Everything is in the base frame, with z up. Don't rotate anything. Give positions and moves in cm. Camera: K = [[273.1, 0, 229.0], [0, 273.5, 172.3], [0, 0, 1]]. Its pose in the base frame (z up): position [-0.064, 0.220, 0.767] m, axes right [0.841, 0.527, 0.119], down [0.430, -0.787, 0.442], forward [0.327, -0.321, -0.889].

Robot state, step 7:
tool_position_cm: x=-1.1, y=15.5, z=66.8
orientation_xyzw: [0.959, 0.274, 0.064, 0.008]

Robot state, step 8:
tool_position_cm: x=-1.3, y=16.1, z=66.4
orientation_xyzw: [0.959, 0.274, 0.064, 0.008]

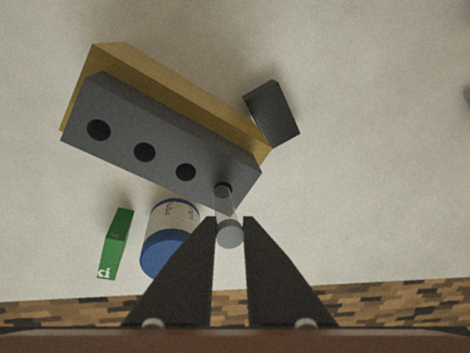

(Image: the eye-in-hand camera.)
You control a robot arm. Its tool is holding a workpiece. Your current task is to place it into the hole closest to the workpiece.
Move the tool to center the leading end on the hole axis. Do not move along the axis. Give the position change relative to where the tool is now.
x=0.1, y=0.1, z=0.0
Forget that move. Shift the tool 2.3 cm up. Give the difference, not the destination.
x=0.0, y=0.0, z=2.3
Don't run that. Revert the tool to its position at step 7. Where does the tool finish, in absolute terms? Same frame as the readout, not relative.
x=-1.1, y=15.5, z=66.8
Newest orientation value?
[0.959, 0.274, 0.064, 0.008]
